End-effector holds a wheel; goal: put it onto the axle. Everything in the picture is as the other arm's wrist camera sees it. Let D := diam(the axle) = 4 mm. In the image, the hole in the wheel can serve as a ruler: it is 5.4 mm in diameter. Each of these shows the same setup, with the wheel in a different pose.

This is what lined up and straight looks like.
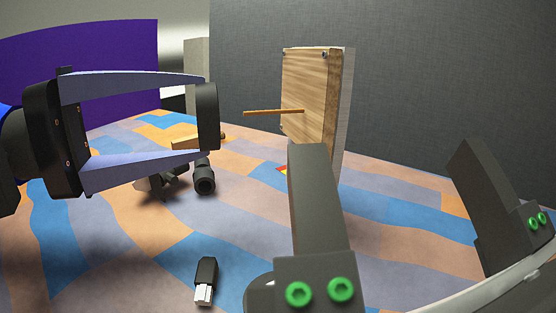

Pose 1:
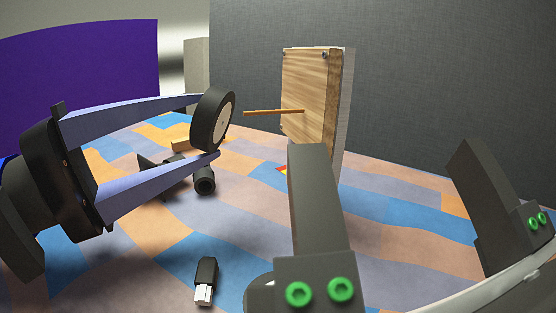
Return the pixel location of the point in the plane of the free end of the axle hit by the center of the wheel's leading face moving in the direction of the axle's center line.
x=243, y=121

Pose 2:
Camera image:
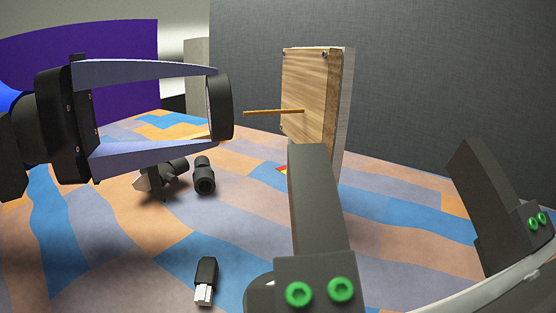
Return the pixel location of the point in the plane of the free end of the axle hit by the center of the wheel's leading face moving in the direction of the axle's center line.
x=242, y=105
